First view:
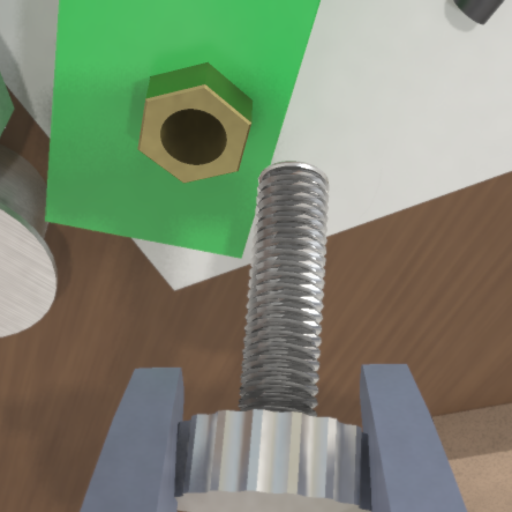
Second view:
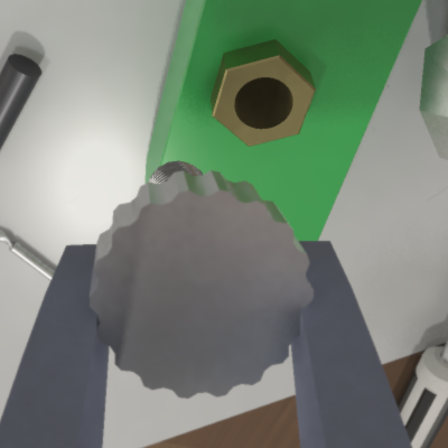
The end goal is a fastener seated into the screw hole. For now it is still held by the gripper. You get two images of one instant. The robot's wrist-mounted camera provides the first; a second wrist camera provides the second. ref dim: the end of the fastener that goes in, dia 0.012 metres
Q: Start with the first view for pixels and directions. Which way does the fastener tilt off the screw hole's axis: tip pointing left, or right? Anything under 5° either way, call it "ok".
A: ok
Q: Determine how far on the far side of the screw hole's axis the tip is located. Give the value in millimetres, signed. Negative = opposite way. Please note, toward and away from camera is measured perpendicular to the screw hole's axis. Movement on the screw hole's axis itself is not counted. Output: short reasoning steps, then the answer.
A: The first view: tip at [294, 179], screw hole at [193, 137]
The second view: tip at [177, 189], screw hole at [263, 103]
Let g be the gap along the axis, d the offset away from the first view's camera, and s the offset to the right in the first view
s ≈ 18.1 mm
In the first view it looks 4.0 mm out along the axis: 0.57 g + 0.82 d - 0.08 s = 4.0
In the second view it looks 12.9 mm out along the axis: 0.5 g - 0.83 d - 0.25 s = 12.9
Solving: g = 21.3 mm, d = -8.2 mm
So: -8.2
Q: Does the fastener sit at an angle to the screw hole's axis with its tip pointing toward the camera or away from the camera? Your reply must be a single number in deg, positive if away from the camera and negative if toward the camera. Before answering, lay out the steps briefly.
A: If it were straight, the fastener would be seen about 37° from end-on
It's seen about 58° from end-on
Its back end leans 58 - 37 = 21° away from the camera, so its tip points toward the camera
So: -21
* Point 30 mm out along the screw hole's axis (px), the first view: [179, 243]
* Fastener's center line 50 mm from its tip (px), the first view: [272, 482]
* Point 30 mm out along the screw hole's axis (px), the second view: [279, 184]
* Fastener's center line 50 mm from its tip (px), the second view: [200, 286]
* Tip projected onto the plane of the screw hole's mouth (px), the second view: [176, 132]
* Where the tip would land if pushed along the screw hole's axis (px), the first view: [292, 107]
